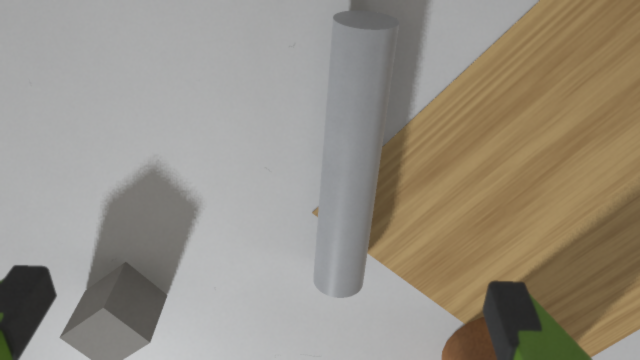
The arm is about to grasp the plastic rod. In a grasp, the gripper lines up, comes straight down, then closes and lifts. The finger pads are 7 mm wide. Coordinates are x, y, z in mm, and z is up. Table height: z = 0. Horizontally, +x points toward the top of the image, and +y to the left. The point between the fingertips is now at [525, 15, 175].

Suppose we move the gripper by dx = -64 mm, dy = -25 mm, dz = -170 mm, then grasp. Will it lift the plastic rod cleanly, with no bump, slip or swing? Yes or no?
Yes
